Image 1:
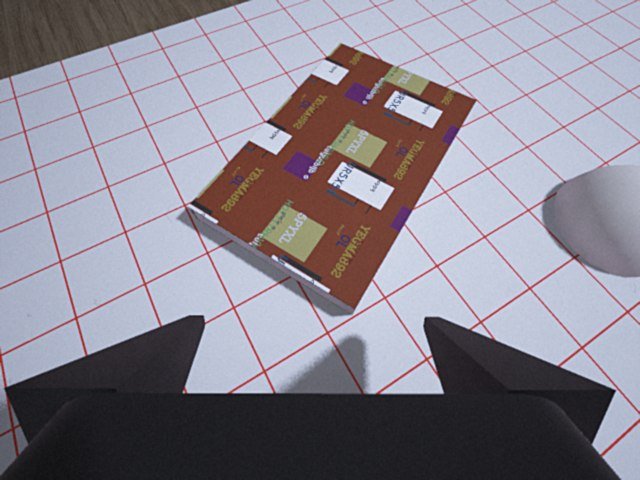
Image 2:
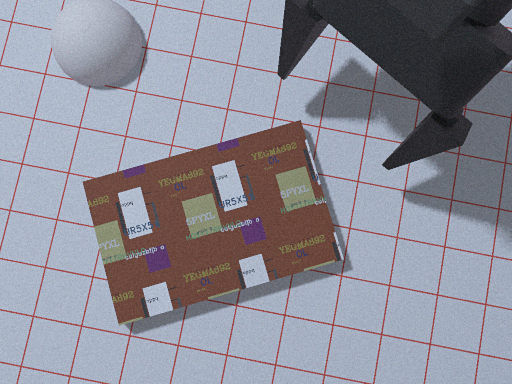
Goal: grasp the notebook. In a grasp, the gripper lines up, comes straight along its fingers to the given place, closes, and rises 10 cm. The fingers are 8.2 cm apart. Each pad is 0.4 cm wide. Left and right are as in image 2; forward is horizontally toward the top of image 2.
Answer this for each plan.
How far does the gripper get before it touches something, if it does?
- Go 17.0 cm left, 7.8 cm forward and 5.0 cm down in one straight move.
About 6.4 cm
